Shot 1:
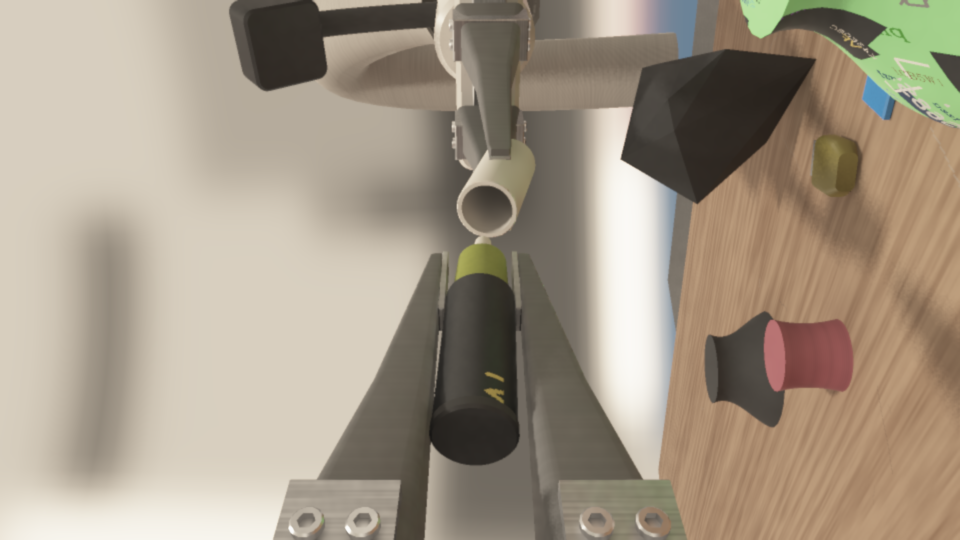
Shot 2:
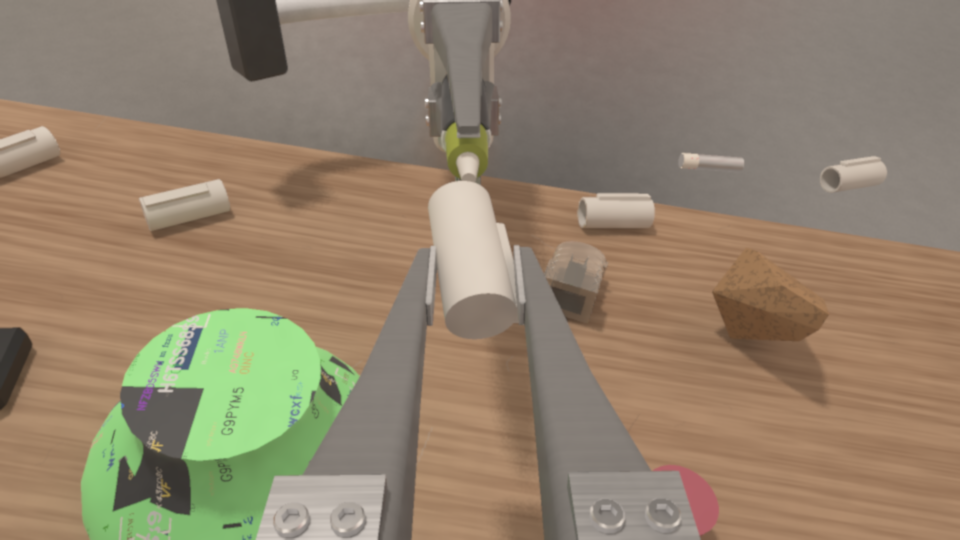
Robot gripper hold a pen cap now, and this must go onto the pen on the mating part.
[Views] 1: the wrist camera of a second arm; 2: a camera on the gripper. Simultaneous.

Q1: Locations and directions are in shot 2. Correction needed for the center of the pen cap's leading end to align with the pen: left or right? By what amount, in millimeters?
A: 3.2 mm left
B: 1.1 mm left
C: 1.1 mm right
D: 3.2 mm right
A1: D

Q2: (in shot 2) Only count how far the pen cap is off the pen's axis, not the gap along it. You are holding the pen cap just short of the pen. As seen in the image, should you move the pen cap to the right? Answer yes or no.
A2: Yes

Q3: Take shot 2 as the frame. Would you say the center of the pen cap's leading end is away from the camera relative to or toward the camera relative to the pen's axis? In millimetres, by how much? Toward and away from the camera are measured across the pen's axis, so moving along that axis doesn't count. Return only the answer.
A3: away, 0.7 mm

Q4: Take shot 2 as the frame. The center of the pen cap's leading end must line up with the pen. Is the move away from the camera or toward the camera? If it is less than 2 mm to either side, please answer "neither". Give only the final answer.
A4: neither

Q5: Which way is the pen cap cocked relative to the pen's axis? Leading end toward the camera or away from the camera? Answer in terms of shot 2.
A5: toward

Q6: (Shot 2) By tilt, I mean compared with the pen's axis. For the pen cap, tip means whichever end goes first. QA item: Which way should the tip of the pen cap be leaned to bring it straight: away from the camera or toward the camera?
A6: The tip should be leaned 10° away from the camera.

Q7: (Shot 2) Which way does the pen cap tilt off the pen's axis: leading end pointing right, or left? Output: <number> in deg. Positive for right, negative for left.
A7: -6
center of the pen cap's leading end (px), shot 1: x=486, y=209
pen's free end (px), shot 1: x=483, y=242
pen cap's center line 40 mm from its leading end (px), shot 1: x=508, y=166
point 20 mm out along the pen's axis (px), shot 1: x=484, y=208
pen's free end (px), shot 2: x=468, y=179
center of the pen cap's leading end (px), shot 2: x=459, y=204
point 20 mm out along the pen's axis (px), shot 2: x=471, y=214
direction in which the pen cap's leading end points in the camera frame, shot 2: [-0.15, -0.73, 0.66]
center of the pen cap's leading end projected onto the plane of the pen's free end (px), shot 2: x=458, y=181
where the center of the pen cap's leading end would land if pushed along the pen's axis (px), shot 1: x=485, y=232
